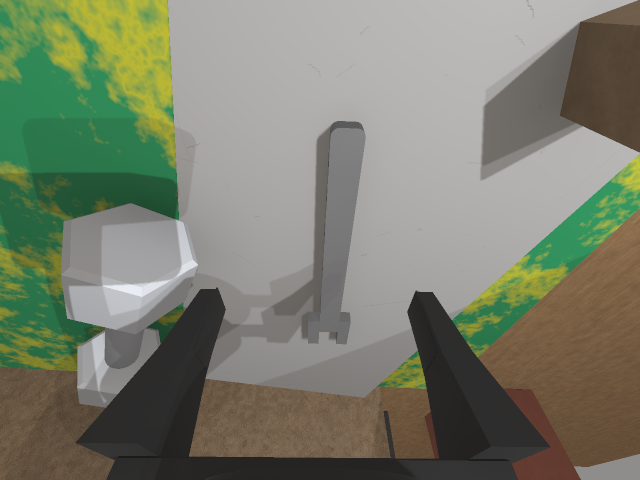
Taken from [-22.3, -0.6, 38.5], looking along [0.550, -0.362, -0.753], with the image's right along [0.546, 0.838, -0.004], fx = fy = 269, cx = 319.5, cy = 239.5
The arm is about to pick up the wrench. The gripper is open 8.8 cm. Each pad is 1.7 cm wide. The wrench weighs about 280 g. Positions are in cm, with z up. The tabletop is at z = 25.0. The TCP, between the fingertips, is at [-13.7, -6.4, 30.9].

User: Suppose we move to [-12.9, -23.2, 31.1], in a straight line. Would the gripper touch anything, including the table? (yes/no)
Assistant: no
